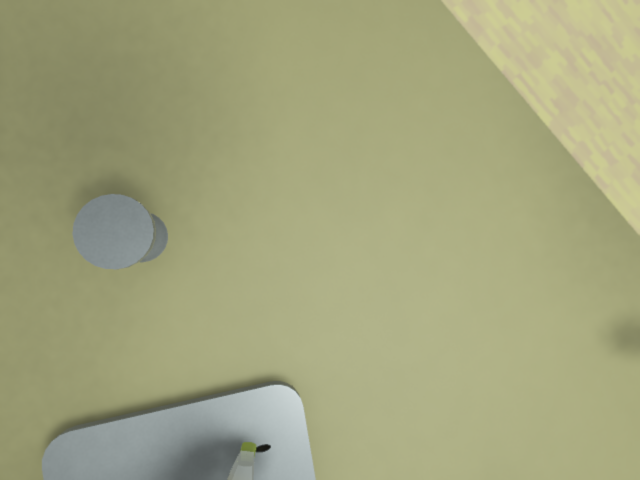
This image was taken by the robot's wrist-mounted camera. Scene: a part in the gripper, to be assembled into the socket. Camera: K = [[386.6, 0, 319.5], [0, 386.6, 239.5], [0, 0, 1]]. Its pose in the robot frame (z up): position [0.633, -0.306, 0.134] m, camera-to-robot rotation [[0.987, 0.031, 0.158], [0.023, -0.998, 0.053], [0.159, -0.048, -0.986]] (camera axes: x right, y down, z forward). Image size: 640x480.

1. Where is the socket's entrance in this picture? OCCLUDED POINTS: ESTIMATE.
(262, 448)
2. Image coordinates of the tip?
(249, 444)
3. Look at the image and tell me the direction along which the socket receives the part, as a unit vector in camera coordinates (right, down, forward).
[-0.16, 0.05, 0.99]
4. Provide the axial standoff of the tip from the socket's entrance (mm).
0.4 mm
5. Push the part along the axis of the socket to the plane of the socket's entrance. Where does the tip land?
(249, 443)
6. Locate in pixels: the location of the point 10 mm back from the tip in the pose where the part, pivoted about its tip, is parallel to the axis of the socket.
(248, 460)
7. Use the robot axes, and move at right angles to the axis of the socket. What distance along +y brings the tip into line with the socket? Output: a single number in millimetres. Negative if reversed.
-1.7
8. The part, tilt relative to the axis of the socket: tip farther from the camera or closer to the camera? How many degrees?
Closer, 9°
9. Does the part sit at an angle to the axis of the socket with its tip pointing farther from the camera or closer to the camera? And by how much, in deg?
Closer, 9°
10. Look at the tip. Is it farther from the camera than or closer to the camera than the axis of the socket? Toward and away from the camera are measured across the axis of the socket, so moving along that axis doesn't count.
Closer
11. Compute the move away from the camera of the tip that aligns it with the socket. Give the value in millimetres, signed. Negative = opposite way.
+1.8
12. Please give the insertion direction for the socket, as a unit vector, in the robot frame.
[0.00, 0.00, -1.00]
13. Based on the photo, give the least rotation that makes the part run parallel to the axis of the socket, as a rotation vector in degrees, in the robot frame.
[-9, 7, 0]
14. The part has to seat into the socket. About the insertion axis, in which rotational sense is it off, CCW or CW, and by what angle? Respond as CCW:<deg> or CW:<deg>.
CW:18
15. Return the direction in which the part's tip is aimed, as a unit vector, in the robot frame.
[0.12, 0.16, -0.98]
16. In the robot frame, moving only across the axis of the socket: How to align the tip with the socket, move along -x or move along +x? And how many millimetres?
+x, 4.2 mm
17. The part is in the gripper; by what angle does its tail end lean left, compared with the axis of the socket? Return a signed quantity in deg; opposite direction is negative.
+7
